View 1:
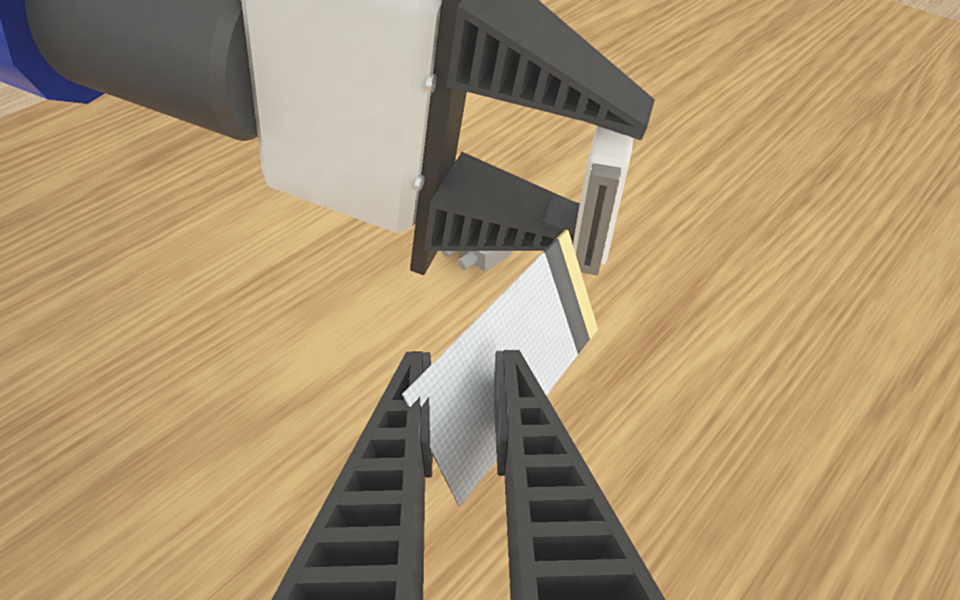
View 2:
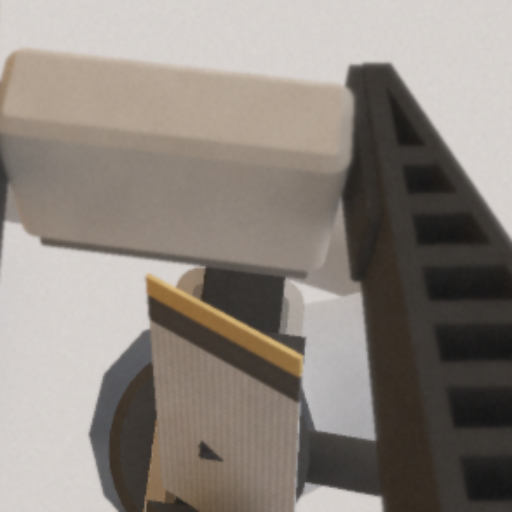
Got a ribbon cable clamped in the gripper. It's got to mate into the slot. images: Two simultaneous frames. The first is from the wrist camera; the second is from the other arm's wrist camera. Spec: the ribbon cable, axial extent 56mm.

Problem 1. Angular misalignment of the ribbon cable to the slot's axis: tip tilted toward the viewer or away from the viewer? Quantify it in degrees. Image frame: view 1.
4° away

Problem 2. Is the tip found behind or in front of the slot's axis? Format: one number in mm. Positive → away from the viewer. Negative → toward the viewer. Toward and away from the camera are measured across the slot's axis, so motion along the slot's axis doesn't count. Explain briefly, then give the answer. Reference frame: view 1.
View 1: tip at (582, 281), slot at (594, 228)
View 2: tip at (221, 314), slot at (176, 234)
Let g be the gap along the axis, d the offset away from view 1's camera, and s the offset to the right in view 1
s ≈ 0.0 mm
In view 1 it looks 12.3 mm out along the axis: 0.64 g + 0.77 d = 12.3
In view 2 it looks 6.1 mm across the axis (right is positive): -0.99 d + 0.14 s = 6.1
Solving: g = 26.6 mm, d = -6.2 mm
Answer: -6.2

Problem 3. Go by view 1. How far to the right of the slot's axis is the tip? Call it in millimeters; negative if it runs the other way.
0.0

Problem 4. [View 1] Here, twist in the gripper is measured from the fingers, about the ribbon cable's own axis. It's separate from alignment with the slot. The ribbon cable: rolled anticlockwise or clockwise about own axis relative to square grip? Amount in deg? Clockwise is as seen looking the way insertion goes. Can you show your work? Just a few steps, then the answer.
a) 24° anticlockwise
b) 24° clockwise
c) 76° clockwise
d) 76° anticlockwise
Across its tip, its midline runs from (566, 231) to (596, 328)
Square in the fingers, that would run from (588, 235) to (575, 322)
So it's rolled about 24° anticlockwise
Answer: a

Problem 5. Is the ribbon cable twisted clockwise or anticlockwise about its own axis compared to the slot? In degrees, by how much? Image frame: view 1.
27° anticlockwise
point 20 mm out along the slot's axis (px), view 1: (582, 280)
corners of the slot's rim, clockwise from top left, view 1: (599, 185), (606, 186), (589, 267), (583, 265)
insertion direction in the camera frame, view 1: [0.27, -0.70, 0.66]
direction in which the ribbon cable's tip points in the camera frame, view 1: [0.56, -0.55, 0.62]
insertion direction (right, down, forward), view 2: [0.00, -0.58, -0.81]
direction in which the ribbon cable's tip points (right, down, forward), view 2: [-0.03, -0.82, -0.58]
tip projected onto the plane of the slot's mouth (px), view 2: (226, 239)
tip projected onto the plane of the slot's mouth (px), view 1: (598, 210)

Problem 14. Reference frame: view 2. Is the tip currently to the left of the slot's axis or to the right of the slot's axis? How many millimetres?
6.2 mm right

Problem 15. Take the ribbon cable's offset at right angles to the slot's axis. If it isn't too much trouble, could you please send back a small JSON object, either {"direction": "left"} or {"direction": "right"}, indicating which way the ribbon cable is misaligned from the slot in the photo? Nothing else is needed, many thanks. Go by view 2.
{"direction": "right"}
